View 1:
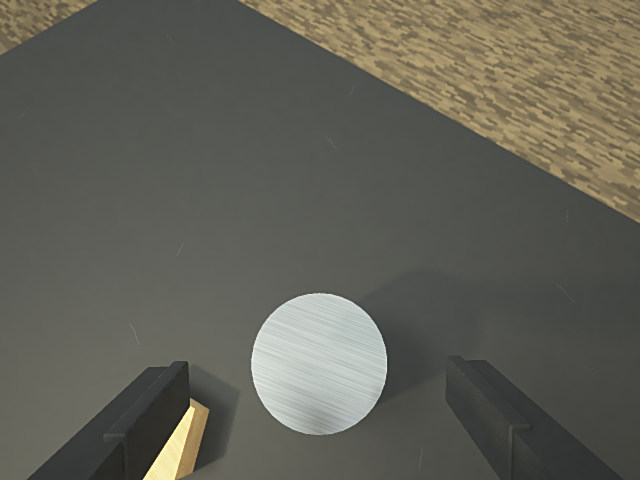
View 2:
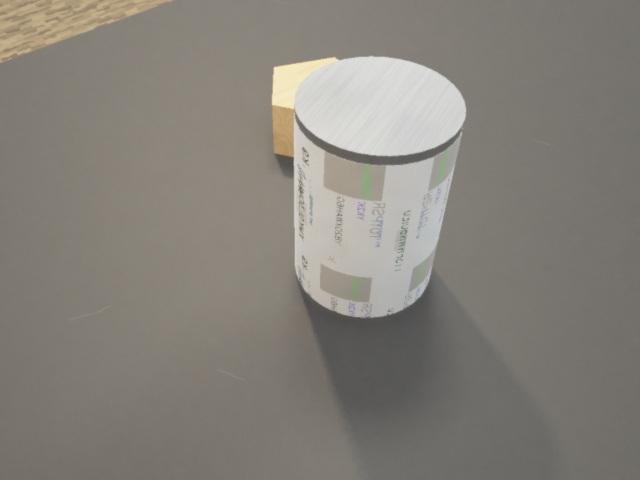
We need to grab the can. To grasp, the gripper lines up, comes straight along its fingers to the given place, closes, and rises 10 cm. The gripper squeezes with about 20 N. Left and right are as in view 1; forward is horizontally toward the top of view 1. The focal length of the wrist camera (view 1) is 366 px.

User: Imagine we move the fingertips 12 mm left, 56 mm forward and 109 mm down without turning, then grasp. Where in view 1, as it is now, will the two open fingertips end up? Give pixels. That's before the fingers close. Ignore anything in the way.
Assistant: (236, 308) and (365, 305)

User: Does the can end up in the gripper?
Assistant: No

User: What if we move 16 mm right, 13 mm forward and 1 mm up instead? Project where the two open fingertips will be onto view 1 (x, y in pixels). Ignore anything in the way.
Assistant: (238, 344) and (483, 339)

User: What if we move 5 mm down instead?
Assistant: (194, 385) and (440, 379)

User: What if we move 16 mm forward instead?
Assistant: (196, 335) and (438, 330)

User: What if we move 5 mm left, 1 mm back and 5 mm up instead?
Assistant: (169, 385) and (435, 379)

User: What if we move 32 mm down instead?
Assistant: (213, 390) and (421, 385)

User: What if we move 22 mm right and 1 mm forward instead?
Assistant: (253, 379) and (507, 374)
